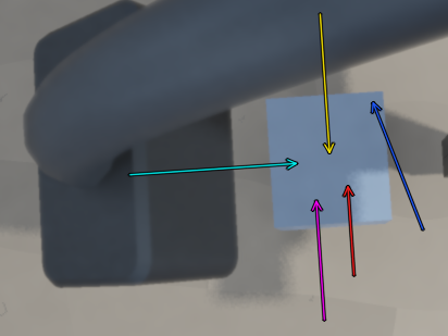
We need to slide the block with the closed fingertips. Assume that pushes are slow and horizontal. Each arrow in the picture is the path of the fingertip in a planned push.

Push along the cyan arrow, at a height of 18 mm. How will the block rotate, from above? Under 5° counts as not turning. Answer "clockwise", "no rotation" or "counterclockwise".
no rotation
